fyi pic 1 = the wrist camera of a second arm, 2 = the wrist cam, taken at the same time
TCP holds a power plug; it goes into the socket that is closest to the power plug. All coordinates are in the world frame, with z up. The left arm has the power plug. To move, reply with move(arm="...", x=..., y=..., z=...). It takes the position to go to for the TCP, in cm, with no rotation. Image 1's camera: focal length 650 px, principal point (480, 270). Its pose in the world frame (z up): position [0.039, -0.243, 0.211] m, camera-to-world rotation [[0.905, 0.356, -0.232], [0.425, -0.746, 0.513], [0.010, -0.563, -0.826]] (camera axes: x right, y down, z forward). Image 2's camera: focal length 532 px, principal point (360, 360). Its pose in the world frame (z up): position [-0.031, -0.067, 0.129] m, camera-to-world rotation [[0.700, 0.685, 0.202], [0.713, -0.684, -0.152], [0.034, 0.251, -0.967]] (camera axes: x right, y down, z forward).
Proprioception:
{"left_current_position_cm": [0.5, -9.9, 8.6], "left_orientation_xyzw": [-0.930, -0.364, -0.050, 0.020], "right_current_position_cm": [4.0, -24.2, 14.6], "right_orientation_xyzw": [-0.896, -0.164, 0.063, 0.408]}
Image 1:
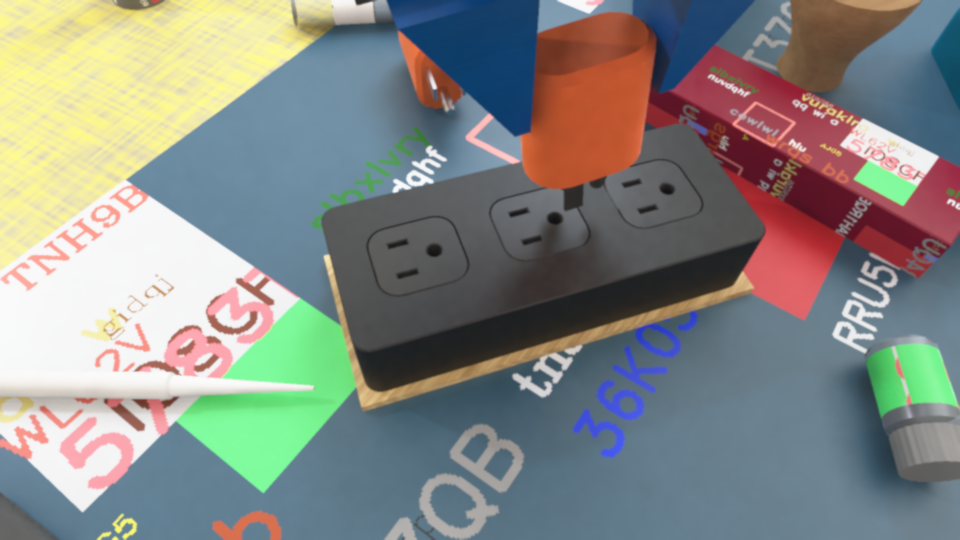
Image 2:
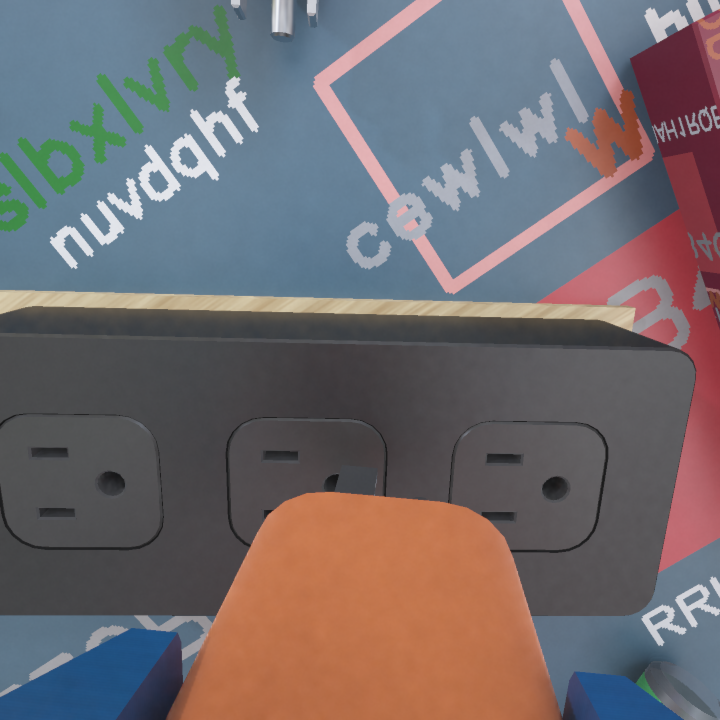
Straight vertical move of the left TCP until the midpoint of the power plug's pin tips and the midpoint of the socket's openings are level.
move(arm="left", x=0.5, y=-9.9, z=7.6)

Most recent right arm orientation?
[-0.896, -0.164, 0.063, 0.408]
